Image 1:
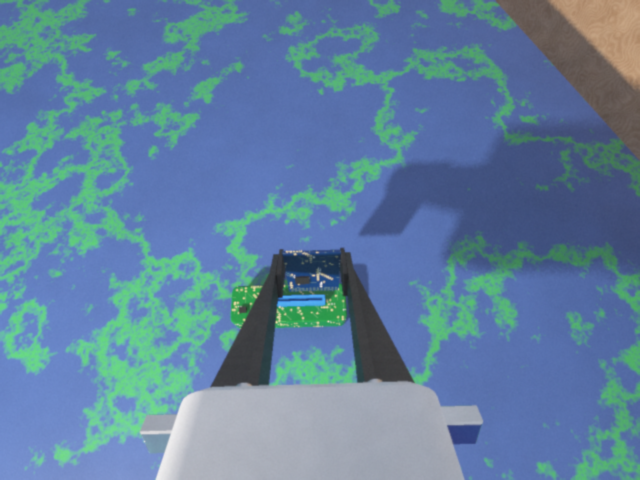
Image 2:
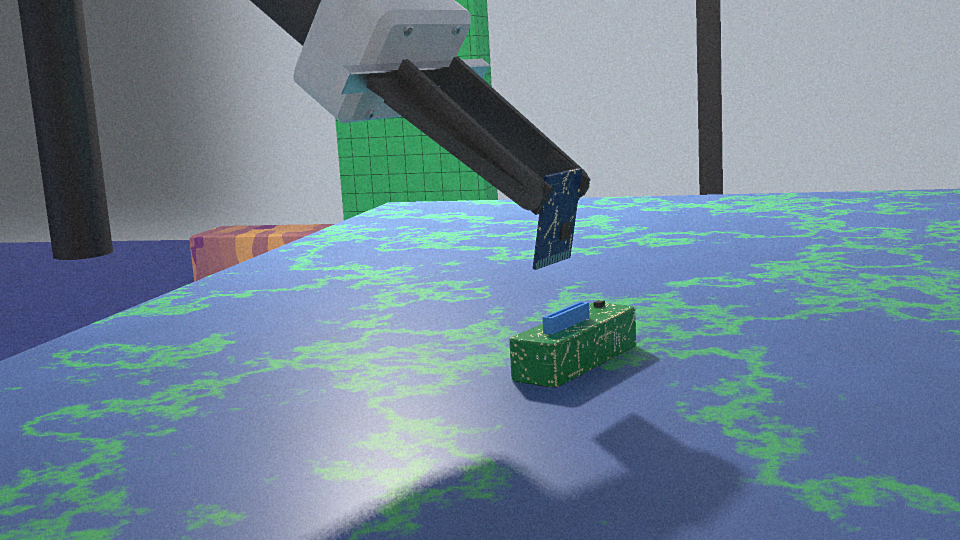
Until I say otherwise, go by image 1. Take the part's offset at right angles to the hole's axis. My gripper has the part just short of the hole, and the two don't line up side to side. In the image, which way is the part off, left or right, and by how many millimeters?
Right, 9 mm
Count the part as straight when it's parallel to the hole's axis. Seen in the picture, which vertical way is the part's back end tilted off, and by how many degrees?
Up, 11°
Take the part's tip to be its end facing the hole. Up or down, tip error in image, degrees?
Down 11°
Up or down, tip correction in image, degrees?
Up 11°
